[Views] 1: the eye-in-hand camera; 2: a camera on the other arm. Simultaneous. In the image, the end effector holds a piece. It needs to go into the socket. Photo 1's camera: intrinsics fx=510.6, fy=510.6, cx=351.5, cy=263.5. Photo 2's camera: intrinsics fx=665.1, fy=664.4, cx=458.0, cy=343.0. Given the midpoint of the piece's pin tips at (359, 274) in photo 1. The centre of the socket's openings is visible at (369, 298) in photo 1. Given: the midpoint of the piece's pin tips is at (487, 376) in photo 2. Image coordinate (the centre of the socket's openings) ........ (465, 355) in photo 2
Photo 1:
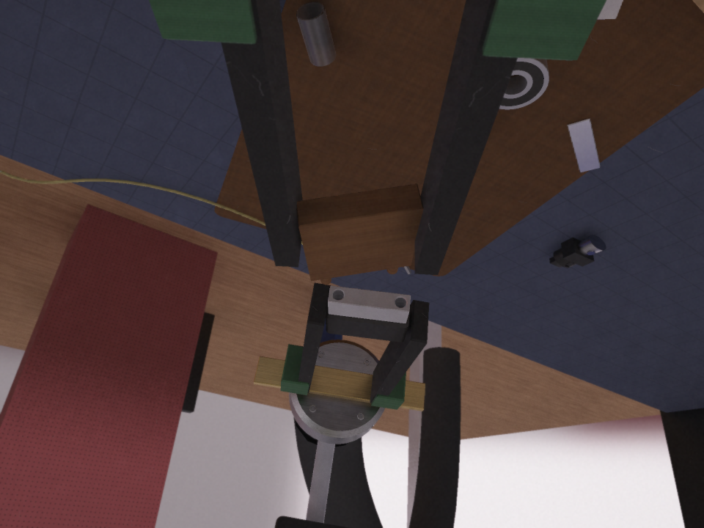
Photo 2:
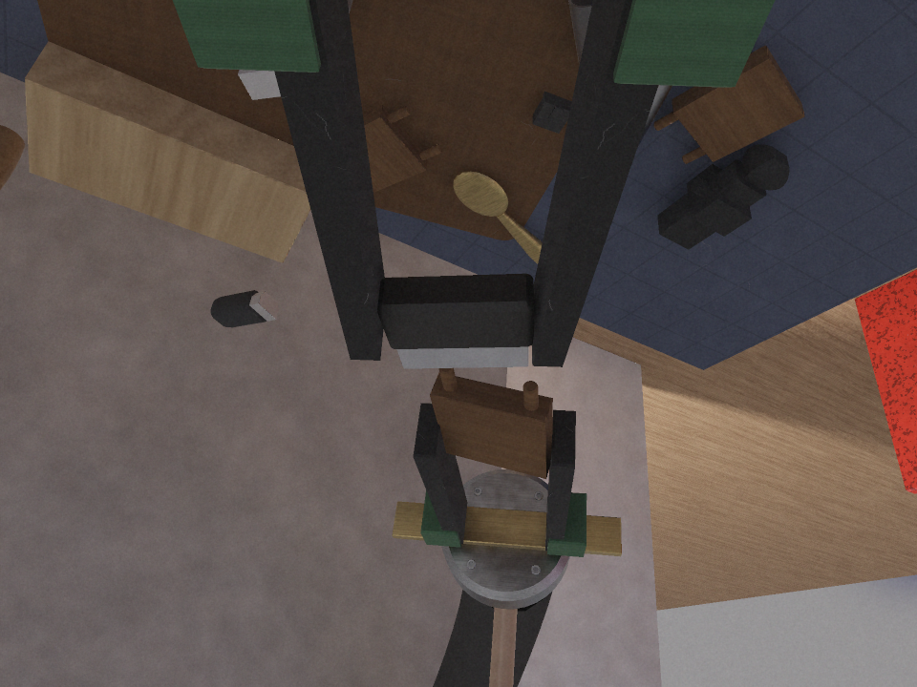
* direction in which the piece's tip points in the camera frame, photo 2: [-0.11, -0.58, -0.81]
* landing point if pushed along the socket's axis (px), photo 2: (484, 350)
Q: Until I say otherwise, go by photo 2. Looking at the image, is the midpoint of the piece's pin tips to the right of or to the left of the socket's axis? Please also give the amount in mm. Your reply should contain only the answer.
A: right, 5.9 mm
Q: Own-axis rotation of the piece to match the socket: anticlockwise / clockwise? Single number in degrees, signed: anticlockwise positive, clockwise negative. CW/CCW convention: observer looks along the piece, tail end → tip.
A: -16.4
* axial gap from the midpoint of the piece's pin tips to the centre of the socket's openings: 18.4 mm
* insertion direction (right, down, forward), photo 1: [-0.02, 0.50, 0.86]
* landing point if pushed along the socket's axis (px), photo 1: (357, 293)
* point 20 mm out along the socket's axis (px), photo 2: (470, 383)
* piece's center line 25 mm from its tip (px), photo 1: (359, 250)
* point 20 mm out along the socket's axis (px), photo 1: (371, 278)
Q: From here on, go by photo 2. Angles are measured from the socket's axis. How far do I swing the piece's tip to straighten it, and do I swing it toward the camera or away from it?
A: 6.2°, toward the camera
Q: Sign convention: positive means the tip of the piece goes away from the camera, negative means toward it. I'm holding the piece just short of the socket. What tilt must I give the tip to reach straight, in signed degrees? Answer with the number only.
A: -6.2
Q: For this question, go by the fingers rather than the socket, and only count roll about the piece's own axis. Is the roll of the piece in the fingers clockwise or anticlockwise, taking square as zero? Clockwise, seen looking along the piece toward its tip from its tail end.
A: anticlockwise
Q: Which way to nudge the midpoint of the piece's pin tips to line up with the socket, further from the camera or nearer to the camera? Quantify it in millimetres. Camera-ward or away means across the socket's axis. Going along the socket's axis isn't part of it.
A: nearer, 0.8 mm
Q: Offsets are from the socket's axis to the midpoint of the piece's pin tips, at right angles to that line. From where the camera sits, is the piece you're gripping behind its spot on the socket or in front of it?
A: Behind
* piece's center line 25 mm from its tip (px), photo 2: (492, 412)
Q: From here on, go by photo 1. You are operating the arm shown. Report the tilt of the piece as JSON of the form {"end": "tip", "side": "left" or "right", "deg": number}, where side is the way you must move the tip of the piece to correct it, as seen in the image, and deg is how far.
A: {"end": "tip", "side": "left", "deg": 1.5}
